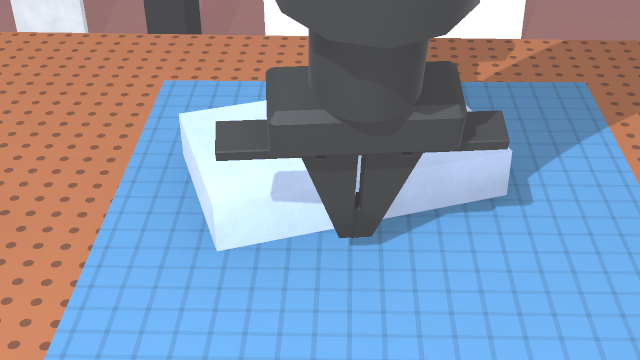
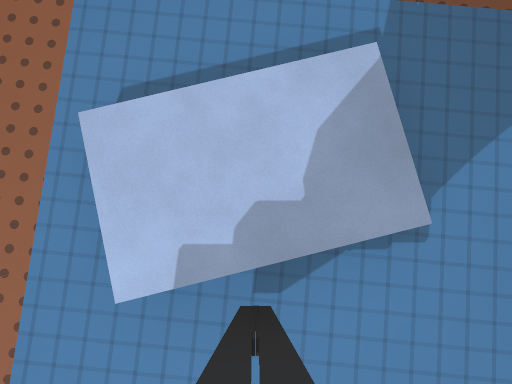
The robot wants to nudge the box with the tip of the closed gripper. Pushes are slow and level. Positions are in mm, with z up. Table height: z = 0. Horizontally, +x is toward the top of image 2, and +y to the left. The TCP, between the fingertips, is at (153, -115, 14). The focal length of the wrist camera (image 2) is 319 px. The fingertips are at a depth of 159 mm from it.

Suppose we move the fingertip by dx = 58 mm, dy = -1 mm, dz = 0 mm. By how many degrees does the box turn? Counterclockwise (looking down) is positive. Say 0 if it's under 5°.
0

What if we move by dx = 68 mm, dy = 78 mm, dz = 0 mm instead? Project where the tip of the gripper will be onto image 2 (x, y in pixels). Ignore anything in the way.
(105, 178)
